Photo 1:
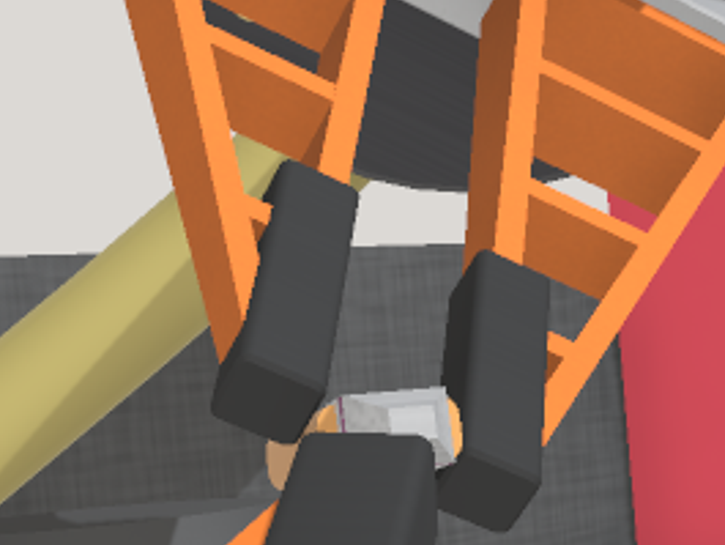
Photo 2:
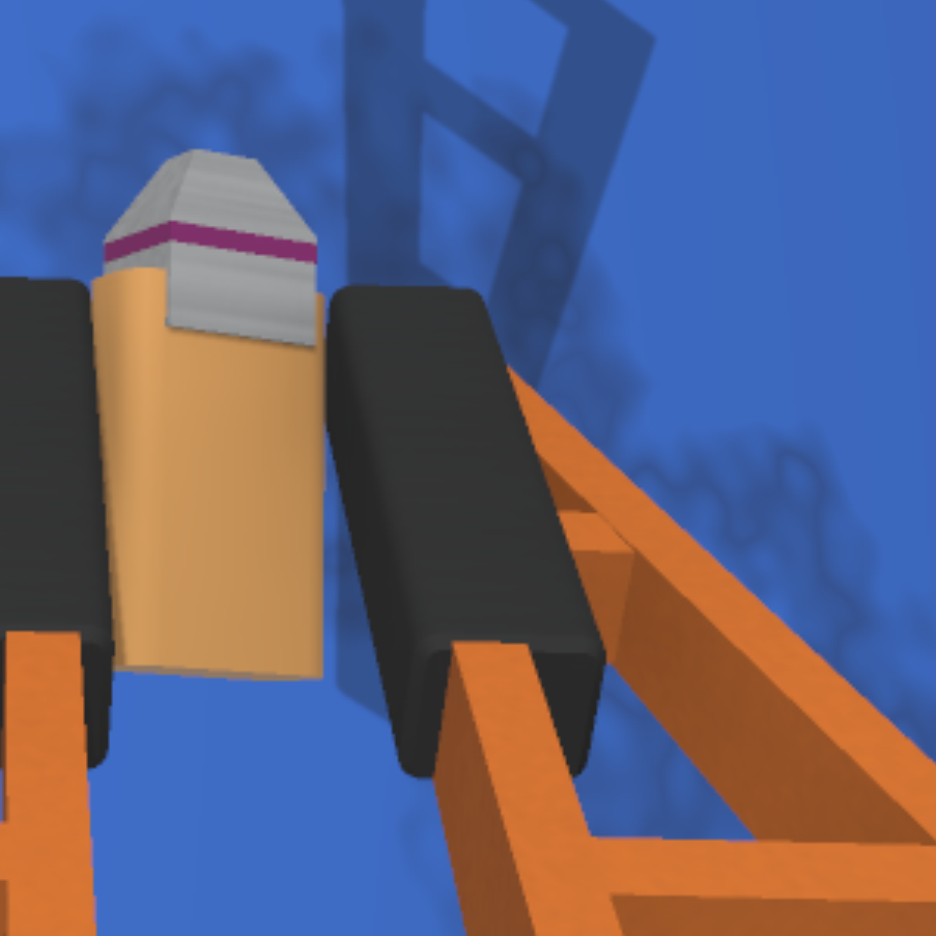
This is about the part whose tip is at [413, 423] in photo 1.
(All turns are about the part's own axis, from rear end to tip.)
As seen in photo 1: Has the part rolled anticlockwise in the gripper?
yes
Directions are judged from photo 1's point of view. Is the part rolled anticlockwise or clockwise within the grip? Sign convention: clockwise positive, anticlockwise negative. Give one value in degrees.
-28
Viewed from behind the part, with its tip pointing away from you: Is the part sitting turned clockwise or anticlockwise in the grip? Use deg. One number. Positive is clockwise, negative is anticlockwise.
28
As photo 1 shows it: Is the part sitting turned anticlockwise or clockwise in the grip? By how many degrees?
28° anticlockwise
